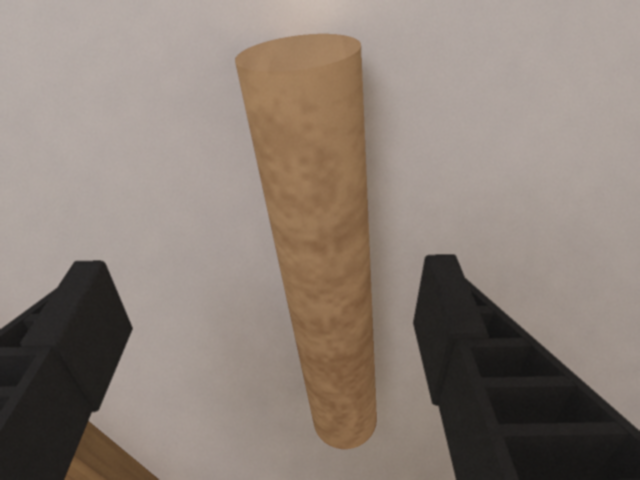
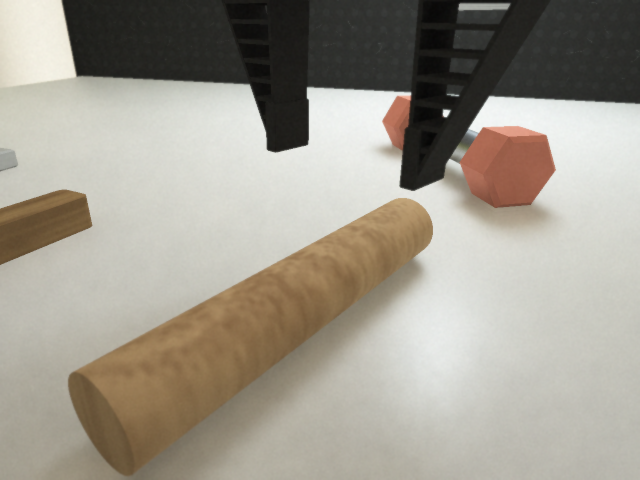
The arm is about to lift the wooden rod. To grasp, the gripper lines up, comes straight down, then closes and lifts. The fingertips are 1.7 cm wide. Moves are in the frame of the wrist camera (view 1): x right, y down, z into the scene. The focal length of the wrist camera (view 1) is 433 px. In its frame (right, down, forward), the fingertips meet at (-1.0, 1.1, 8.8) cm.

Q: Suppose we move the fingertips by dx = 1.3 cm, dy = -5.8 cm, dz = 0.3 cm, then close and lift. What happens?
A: It's held firmly, and lifts cleanly.

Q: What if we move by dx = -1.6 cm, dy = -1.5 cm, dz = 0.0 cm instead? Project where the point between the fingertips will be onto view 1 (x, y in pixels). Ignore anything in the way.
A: (190, 219)

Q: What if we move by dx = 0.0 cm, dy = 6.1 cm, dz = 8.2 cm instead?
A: (294, 422)

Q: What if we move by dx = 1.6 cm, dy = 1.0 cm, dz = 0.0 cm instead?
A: (350, 342)

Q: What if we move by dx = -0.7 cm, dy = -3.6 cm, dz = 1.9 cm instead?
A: (251, 136)
